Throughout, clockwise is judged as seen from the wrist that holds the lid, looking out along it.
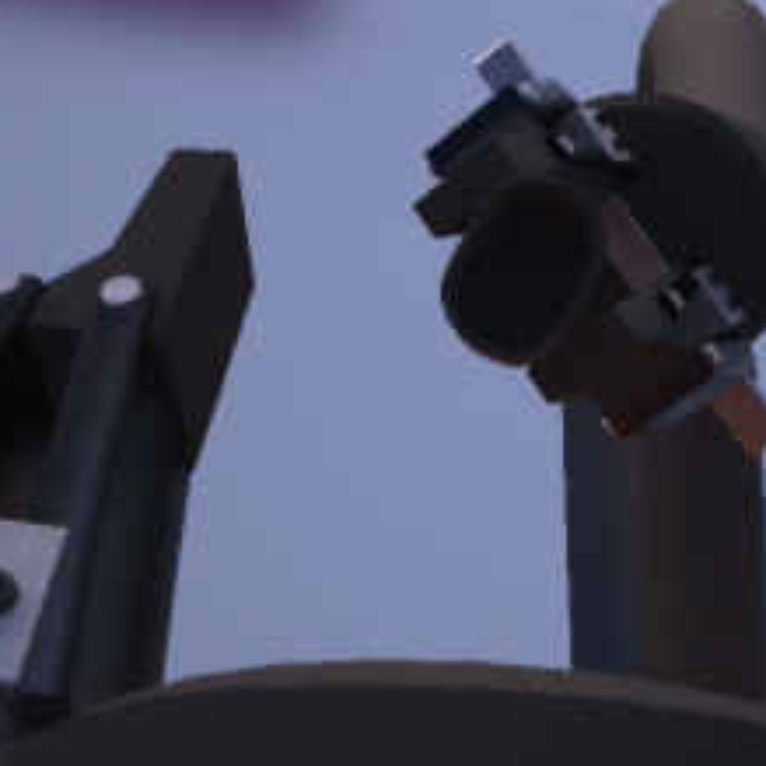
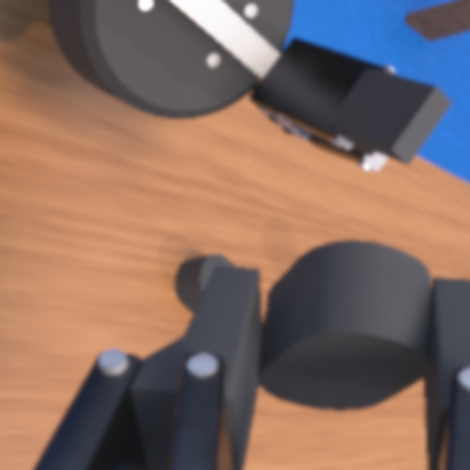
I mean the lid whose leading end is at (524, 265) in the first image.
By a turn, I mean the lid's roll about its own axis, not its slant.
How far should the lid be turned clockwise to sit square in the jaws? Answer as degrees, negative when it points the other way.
-28
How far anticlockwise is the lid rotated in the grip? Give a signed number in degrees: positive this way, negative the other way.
-28
